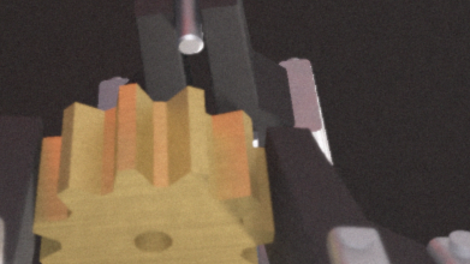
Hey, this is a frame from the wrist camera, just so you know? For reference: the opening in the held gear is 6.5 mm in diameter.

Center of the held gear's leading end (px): (152, 157)
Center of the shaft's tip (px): (189, 46)
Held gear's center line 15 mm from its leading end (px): (153, 228)
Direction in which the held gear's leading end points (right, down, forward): [-0.01, -0.67, 0.74]
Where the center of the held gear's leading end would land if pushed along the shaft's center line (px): (151, 48)

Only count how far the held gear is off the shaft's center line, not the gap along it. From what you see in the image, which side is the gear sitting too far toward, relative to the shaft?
The left

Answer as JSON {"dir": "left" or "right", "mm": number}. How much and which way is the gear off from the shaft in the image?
{"dir": "left", "mm": 7.8}

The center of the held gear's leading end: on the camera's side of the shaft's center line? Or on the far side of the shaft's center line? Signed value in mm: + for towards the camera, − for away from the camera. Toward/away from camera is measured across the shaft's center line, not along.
-0.2

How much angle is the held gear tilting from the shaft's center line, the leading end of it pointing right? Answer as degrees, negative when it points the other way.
0
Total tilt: 0 degrees
